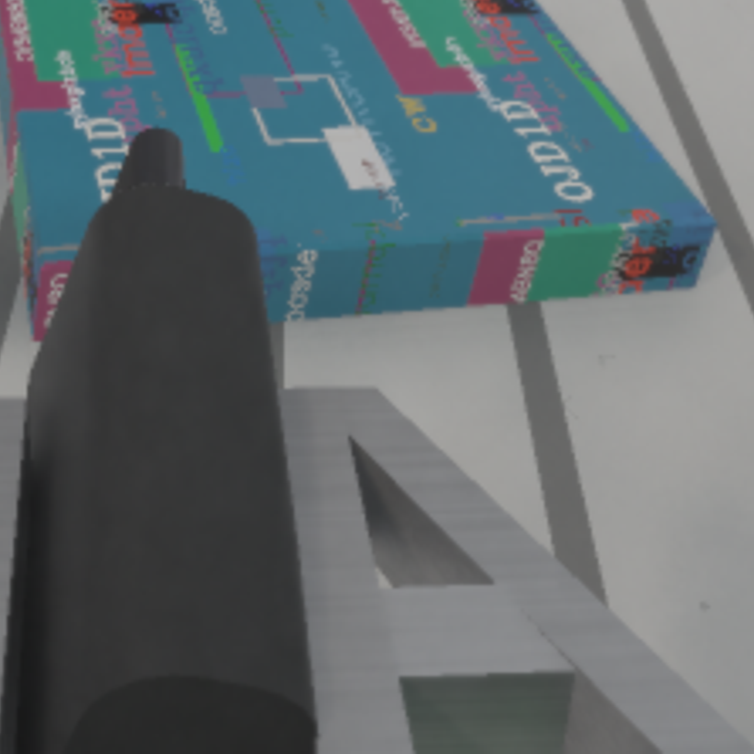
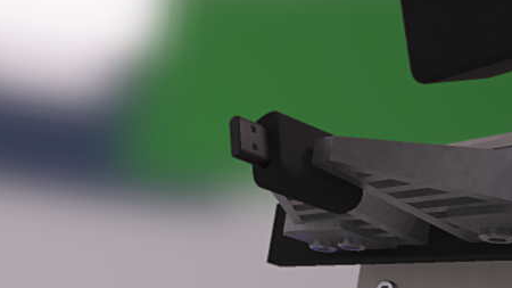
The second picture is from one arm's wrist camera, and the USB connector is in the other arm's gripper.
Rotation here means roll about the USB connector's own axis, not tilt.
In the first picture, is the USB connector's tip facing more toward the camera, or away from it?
away

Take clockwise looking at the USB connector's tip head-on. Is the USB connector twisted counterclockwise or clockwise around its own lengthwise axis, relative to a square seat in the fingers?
counterclockwise

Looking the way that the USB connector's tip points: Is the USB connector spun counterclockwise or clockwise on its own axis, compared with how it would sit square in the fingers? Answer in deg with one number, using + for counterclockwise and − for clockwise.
-19

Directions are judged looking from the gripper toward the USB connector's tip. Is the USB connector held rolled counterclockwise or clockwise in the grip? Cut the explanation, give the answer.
clockwise

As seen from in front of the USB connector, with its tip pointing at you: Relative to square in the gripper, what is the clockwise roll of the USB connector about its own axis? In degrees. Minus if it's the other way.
-19
